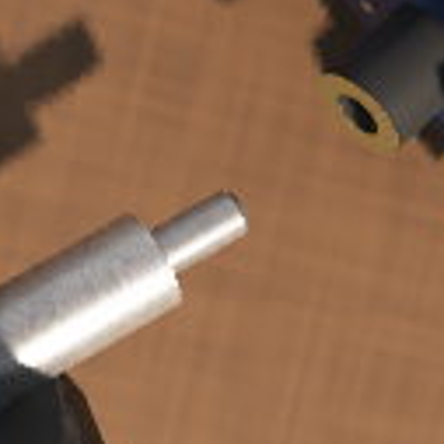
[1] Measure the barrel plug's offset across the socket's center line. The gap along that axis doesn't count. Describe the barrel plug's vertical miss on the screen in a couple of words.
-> Too far up
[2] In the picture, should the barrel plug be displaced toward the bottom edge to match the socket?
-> Yes
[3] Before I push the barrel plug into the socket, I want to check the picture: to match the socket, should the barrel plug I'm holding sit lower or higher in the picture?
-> lower
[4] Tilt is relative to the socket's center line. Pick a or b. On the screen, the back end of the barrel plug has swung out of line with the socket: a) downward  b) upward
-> b
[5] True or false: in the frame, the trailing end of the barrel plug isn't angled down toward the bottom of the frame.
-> True
